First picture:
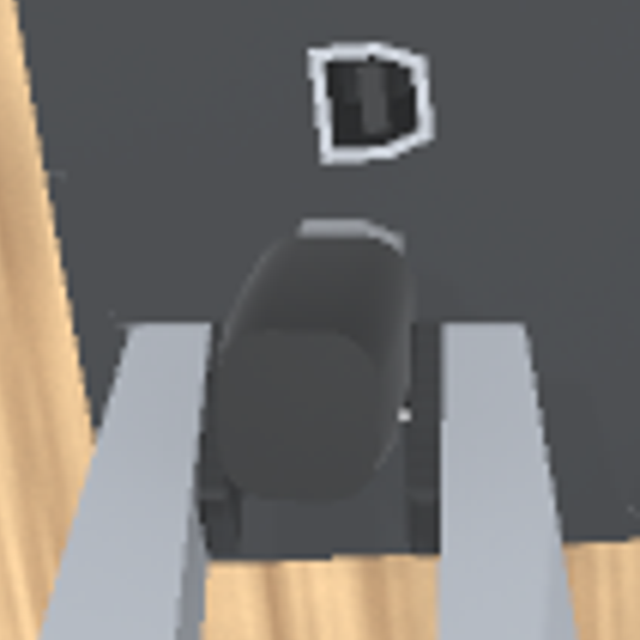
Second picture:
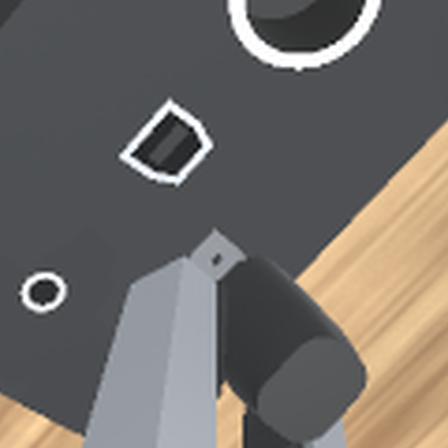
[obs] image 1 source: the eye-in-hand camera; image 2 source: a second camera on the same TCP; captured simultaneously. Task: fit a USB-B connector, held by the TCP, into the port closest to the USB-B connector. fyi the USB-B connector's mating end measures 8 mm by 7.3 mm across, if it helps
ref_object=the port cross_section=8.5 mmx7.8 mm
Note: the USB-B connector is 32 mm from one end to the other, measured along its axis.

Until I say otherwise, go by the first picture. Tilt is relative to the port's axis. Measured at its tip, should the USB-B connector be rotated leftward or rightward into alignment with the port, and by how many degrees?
Leftward, 3°

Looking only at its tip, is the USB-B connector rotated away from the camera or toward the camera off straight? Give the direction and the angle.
Away from the camera, 8°

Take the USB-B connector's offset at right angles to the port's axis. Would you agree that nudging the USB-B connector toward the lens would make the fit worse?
No

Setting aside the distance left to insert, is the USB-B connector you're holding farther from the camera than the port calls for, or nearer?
Farther

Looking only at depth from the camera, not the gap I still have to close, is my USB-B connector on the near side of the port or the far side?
It's on the far side.

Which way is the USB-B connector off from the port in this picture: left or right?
right

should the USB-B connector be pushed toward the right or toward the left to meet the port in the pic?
toward the left

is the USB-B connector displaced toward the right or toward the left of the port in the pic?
toward the right
